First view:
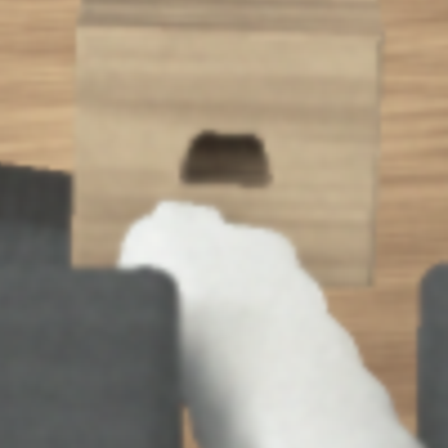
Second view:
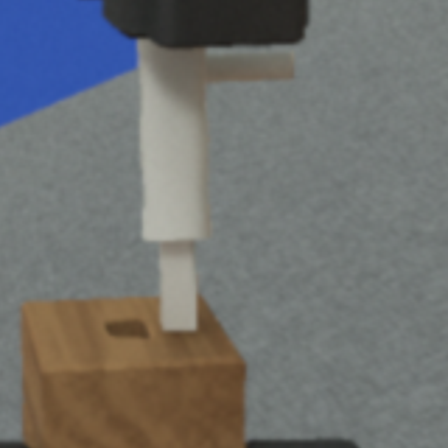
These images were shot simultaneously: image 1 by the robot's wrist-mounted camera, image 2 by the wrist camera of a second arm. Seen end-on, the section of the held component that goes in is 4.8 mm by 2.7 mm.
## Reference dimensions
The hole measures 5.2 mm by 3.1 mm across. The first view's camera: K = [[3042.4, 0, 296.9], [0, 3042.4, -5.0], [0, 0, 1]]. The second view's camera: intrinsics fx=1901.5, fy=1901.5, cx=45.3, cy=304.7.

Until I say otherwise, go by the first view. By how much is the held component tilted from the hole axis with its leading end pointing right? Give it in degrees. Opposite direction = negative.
-11

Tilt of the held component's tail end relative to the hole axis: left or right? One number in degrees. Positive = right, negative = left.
11

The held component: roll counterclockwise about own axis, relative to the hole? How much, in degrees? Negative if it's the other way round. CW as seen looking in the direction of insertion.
-11

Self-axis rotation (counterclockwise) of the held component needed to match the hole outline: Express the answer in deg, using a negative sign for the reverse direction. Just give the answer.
11

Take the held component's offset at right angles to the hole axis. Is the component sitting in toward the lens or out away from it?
out

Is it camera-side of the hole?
No.
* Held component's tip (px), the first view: (184, 226)
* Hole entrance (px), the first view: (226, 161)
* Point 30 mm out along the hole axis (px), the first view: (225, 354)
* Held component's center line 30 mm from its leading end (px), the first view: (299, 431)
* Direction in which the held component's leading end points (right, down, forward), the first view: [-0.21, -0.25, 0.95]
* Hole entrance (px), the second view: (127, 327)
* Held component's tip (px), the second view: (180, 327)
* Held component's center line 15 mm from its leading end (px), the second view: (174, 128)
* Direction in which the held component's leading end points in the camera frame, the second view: [0.03, 0.99, 0.10]
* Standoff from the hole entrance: 1 mm
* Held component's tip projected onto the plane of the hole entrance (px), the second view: (179, 334)
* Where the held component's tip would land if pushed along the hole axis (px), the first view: (184, 222)

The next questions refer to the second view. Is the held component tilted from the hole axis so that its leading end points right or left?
Right
